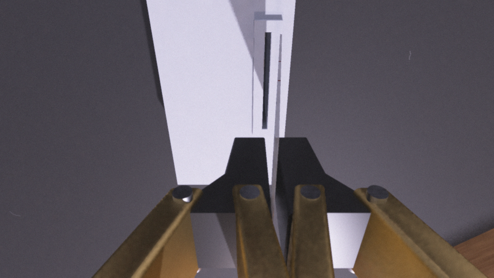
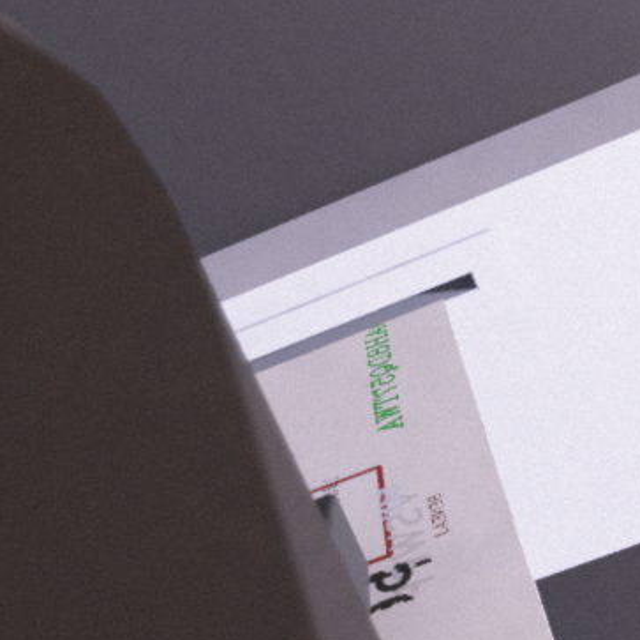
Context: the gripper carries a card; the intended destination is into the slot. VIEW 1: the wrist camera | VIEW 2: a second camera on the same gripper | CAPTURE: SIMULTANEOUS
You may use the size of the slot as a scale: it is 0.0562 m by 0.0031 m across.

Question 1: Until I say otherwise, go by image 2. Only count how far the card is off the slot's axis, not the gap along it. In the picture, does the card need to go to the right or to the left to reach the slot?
It needs to go to the right.
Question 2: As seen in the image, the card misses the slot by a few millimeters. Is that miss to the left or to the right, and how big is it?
To the left, 5.9 mm
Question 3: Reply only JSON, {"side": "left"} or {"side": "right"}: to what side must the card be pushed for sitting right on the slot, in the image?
{"side": "right"}
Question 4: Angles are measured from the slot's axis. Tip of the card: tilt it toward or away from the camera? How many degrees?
Away, 6°
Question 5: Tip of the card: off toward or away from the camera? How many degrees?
Toward, 6°
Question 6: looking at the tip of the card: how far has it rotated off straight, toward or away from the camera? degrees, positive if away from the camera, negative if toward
-6°
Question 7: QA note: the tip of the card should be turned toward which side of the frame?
Right
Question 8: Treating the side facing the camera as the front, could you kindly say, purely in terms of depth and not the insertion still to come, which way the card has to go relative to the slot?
Toward the back
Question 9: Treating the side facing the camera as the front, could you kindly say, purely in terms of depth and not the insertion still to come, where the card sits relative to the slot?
In front of it
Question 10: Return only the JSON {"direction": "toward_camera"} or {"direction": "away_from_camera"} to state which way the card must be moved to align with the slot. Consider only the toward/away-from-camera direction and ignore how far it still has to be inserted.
{"direction": "away_from_camera"}
